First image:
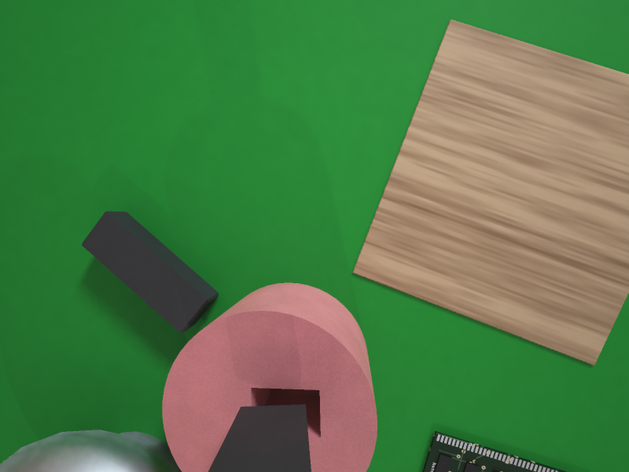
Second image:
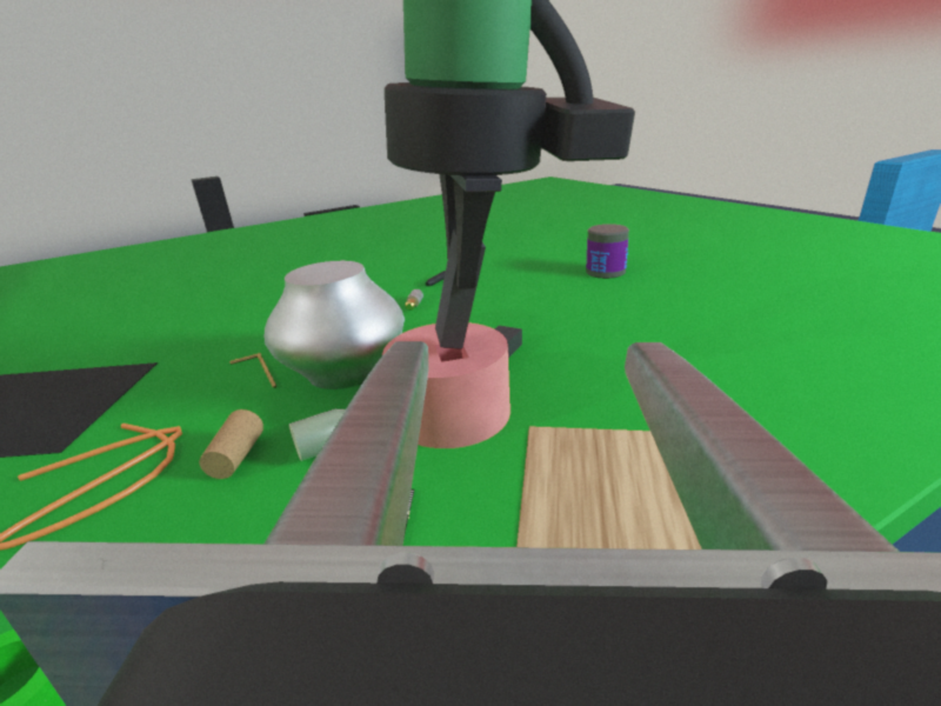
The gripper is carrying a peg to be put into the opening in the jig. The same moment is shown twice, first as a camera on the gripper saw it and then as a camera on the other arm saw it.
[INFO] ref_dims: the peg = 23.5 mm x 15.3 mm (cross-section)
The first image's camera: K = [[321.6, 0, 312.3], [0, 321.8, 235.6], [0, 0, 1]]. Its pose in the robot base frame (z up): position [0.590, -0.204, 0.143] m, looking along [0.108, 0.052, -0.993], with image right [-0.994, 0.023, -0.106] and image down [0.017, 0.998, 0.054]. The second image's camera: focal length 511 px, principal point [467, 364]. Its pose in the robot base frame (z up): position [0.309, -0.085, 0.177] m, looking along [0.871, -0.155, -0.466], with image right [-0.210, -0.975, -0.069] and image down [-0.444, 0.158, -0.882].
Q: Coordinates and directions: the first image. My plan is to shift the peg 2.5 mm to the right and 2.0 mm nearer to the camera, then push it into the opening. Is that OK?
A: No. Tilt the peg's tail end 4.1° to the left and 15.8° further from the camera, pivoting on its tip. Then make that move, and slide it straight in.
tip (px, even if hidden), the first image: [273, 427]
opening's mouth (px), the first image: [285, 412]
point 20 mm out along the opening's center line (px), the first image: [273, 449]
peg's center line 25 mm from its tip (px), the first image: [267, 462]
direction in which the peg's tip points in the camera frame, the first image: [-0.05, 0.18, 0.98]
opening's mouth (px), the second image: [451, 351]
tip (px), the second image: [448, 339]
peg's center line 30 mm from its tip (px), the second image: [456, 300]
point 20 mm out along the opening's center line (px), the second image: [449, 324]
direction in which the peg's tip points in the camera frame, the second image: [-0.19, 0.81, 0.55]
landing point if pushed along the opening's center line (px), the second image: [449, 349]
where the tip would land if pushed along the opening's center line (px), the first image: [277, 414]
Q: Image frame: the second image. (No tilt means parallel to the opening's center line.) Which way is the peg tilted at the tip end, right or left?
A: Left
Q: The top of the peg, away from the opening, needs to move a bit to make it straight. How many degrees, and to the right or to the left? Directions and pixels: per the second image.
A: 14.6° to the left
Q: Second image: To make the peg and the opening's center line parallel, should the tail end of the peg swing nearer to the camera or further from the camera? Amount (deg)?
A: further, 7.3°
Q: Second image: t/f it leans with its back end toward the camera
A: true
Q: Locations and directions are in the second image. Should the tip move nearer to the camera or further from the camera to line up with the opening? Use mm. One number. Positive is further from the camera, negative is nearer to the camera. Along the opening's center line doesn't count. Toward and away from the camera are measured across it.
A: -2.9
